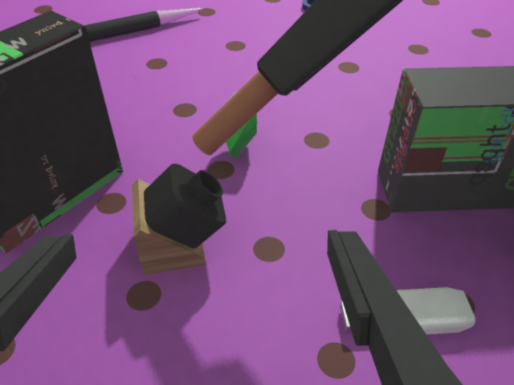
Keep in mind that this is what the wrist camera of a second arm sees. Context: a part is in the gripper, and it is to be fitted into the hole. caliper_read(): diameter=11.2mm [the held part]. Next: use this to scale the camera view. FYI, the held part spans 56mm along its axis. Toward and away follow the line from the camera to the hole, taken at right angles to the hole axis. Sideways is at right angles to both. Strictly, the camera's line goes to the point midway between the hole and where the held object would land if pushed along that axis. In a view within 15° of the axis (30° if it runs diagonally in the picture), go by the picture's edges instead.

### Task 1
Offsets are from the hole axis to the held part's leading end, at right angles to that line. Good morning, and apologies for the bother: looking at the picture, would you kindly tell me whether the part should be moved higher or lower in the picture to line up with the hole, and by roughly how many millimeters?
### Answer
Lower, by 13.9 mm
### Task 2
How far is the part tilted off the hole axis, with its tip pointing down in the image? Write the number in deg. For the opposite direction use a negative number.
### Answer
0
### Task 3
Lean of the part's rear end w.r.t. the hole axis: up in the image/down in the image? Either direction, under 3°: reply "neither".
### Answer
neither
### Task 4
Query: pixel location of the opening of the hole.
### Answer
(210, 183)
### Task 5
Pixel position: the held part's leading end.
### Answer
(202, 144)
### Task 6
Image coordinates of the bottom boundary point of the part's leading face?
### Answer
(212, 154)
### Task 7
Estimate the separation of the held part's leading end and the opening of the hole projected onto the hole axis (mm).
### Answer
8.4 mm
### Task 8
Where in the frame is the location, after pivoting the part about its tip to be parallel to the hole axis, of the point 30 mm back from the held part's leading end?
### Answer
(254, 95)
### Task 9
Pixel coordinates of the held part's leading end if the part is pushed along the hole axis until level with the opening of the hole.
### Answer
(189, 157)
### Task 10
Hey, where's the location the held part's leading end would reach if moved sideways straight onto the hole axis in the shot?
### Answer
(224, 170)
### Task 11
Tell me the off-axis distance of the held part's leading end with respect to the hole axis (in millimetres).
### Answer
14.0 mm
